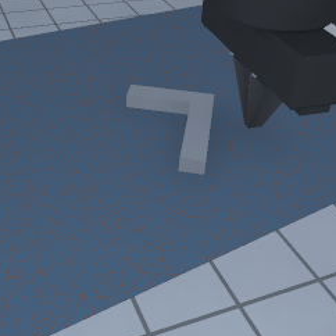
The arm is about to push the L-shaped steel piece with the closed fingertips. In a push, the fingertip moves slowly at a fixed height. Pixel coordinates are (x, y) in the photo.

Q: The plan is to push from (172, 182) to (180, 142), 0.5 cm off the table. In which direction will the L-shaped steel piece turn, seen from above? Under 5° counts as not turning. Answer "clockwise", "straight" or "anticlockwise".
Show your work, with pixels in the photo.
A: In the photo, it goes mostly up.
The center of mass is at (183, 117).
The push's line passes through the center of mass.
Pushing up, through the center of mass, slides it with almost no turn.
Answer: straight
